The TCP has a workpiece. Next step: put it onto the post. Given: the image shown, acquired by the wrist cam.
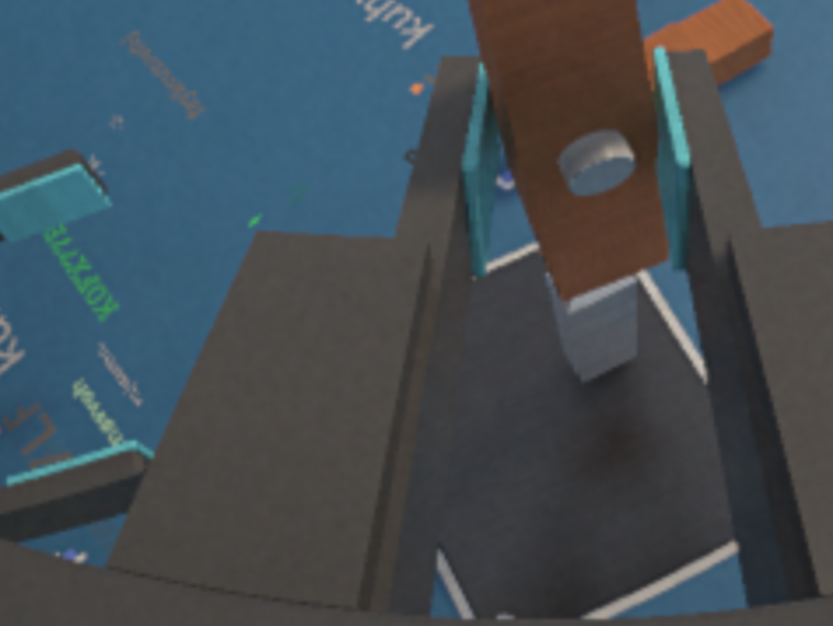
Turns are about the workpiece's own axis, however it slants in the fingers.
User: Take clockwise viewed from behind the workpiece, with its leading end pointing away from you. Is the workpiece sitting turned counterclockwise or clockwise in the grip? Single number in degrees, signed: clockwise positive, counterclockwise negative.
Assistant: -20
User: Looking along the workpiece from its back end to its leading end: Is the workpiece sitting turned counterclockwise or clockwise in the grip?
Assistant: Counterclockwise
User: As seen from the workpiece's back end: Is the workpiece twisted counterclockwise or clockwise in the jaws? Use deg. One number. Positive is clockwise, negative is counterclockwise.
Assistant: -20
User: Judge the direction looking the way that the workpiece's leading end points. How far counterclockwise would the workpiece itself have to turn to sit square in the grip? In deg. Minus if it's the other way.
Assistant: -20
